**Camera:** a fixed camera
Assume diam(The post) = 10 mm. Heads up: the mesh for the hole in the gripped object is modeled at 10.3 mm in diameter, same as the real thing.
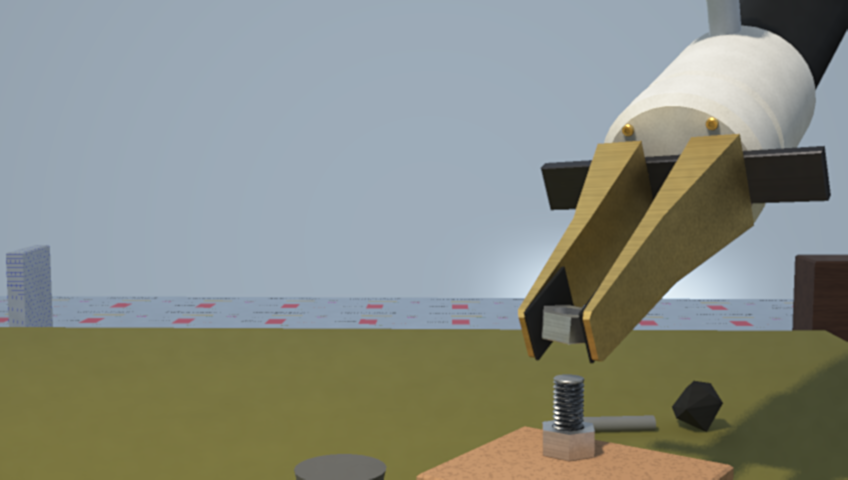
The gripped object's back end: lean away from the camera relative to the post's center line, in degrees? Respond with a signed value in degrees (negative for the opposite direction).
-2
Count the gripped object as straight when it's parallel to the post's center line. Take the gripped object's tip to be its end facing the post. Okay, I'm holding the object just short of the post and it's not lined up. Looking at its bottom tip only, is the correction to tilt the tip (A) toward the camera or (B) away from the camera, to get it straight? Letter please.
A
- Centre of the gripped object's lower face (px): (567, 337)
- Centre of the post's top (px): (568, 377)
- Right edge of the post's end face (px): (584, 378)
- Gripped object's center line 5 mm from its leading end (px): (568, 322)
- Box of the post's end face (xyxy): [553, 374, 584, 381]
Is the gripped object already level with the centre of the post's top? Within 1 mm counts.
No
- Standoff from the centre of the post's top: 13 mm
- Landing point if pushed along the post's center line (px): (566, 377)
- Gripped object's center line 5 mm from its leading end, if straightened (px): (567, 321)
